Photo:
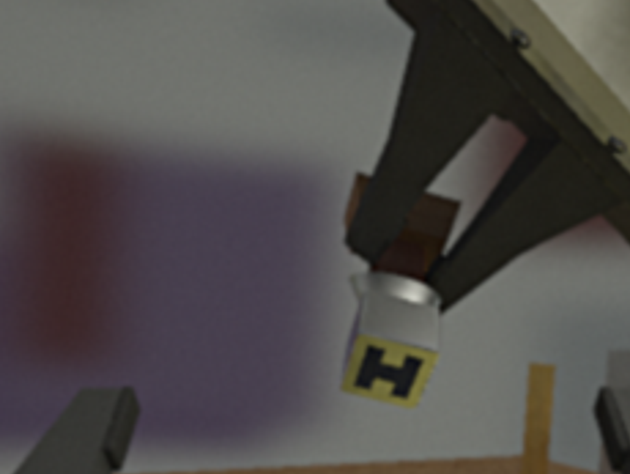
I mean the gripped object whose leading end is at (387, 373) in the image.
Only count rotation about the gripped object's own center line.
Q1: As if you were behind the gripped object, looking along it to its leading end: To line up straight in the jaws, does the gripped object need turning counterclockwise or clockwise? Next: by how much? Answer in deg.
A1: Counterclockwise, 27°

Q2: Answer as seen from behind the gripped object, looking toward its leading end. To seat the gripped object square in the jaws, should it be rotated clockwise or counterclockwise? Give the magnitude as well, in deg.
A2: Counterclockwise, 27°
